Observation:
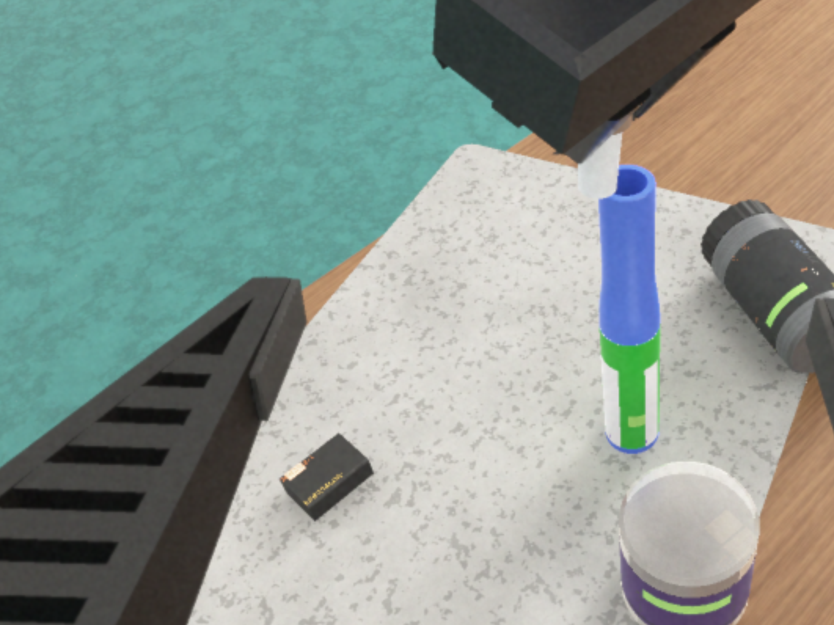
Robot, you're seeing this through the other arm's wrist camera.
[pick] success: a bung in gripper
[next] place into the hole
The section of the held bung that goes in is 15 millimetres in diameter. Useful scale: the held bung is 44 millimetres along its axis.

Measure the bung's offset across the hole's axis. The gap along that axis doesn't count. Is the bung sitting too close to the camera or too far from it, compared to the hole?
Too close
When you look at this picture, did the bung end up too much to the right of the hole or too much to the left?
left
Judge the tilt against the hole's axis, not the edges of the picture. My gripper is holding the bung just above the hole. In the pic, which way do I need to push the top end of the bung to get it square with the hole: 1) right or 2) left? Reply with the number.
2
